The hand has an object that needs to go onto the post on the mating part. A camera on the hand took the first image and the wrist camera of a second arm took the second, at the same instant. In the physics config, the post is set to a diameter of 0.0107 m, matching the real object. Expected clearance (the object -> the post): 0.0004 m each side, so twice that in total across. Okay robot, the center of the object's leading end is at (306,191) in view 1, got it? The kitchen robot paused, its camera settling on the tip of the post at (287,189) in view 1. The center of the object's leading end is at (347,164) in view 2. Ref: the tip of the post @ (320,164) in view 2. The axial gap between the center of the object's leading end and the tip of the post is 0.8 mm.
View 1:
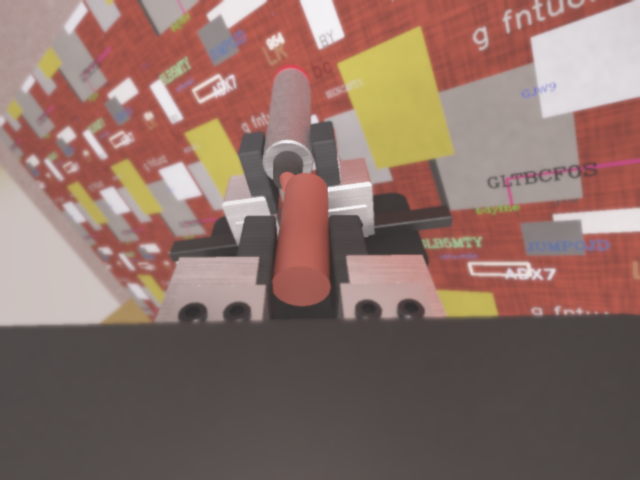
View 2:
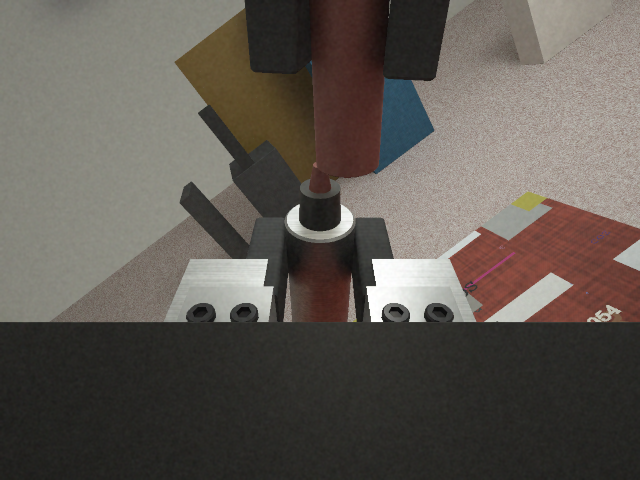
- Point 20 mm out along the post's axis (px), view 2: (320,70)
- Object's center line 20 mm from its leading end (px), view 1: (304,230)
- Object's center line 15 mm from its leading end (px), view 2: (348,94)

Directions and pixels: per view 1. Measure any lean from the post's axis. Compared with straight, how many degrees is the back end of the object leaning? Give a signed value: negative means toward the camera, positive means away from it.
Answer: -2.7°

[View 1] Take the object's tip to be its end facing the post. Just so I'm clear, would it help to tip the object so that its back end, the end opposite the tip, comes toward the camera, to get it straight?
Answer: No
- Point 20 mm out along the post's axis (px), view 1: (285,231)
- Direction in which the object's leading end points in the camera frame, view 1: [0.00, -0.65, 0.76]

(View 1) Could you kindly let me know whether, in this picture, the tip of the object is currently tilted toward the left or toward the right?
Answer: The tip is tilted toward the right.

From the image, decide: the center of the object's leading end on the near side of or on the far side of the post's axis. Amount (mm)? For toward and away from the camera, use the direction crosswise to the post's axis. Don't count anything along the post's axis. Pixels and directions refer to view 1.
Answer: 0.0 mm
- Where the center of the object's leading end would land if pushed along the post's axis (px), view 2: (347,167)
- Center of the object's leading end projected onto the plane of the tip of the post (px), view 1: (306,189)
